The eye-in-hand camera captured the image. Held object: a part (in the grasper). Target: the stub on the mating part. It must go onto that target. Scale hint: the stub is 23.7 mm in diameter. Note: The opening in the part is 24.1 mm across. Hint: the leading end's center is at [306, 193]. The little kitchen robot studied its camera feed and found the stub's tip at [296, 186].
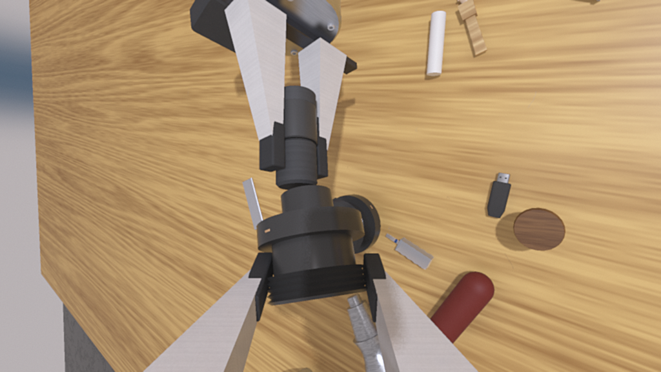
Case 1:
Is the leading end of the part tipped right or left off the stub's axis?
Left
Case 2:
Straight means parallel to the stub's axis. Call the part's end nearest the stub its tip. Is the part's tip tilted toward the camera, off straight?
No.
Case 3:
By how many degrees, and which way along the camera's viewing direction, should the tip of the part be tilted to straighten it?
8° toward the camera
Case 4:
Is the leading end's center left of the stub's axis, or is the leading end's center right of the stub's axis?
Right
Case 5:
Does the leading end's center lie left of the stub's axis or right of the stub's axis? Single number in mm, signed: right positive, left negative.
5.0
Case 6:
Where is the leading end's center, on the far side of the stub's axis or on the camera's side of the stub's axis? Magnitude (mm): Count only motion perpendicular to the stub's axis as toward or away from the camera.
Unclear from this view: somewhere between 7.0 mm to the camera's side and 5.0 mm to the far side. A closer look or another angle would help.
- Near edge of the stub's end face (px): [296, 182]
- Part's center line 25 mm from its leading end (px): [311, 238]
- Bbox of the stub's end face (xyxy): [278, 182, 314, 190]
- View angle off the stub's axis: 78°
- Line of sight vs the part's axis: 71°
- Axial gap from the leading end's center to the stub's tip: 4.9 mm
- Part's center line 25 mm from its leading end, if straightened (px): [307, 239]
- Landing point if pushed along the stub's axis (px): [305, 185]
